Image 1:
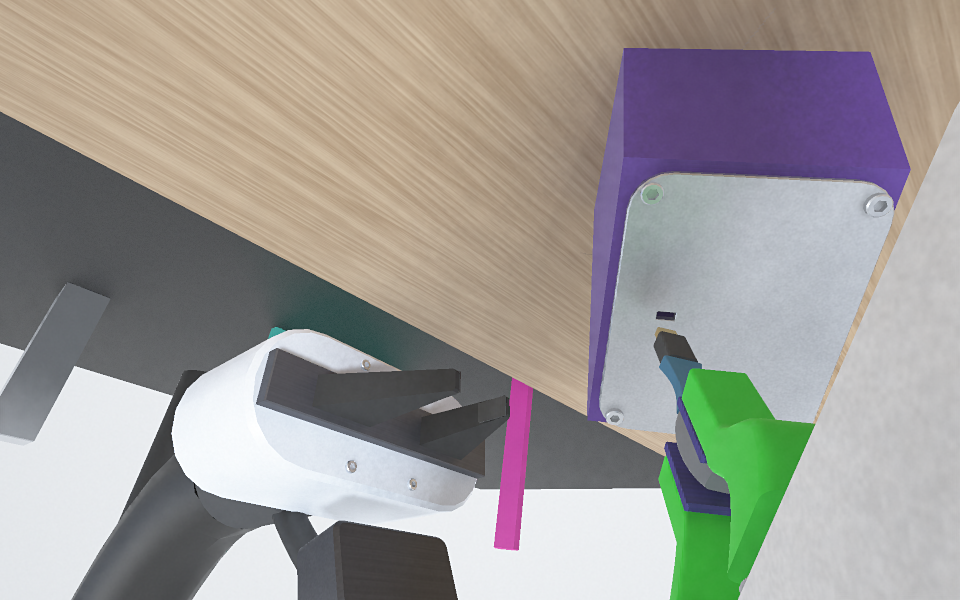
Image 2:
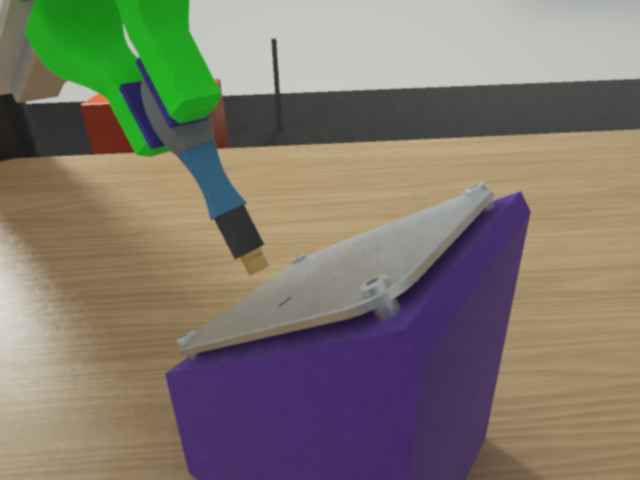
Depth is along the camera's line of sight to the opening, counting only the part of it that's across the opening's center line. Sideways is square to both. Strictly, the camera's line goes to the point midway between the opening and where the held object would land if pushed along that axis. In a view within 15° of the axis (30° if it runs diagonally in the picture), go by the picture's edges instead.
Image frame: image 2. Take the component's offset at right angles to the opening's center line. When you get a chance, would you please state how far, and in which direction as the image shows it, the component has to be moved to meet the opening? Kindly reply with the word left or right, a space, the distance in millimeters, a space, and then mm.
right 1.8 mm

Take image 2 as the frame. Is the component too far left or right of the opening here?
left

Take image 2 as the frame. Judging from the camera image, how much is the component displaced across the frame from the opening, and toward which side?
1.8 mm toward the left

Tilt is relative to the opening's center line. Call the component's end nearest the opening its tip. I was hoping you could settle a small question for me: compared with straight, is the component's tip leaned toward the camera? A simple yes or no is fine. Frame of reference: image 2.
Yes

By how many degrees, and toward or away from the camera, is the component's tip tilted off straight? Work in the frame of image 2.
3 degrees, toward the camera.

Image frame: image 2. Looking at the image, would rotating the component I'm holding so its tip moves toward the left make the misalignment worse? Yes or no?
Yes

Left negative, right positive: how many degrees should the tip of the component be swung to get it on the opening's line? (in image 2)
2°

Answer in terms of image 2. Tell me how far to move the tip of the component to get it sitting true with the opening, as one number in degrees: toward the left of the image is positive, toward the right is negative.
-2°

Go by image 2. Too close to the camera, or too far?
Too close.

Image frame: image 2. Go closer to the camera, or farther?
Farther.

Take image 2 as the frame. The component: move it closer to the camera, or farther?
Farther
